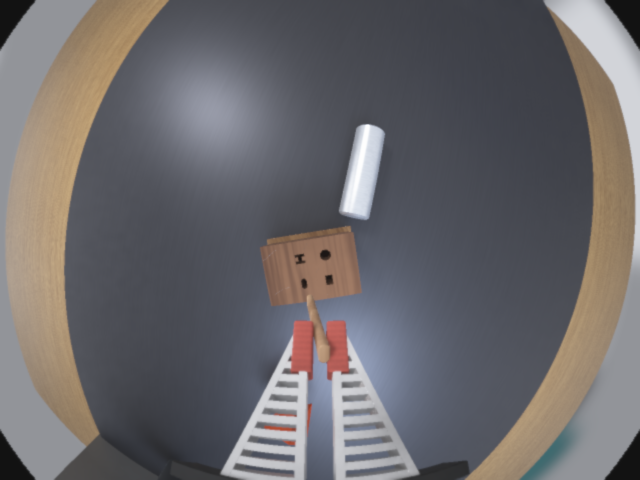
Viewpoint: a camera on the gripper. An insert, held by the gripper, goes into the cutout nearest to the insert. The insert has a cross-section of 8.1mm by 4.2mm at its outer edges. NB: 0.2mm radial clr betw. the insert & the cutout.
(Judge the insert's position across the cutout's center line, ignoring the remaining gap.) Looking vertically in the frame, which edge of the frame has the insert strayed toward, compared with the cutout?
The bottom edge
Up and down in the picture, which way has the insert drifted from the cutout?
Down
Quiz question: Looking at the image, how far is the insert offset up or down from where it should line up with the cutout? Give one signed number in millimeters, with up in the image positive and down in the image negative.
-2 mm
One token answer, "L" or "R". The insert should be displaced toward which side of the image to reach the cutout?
L
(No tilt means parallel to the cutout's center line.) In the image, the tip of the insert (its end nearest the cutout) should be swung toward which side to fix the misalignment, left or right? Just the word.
right
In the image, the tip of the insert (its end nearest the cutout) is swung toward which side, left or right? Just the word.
left
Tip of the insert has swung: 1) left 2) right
1
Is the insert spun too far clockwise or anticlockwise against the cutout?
clockwise
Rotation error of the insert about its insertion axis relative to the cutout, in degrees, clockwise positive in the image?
+9
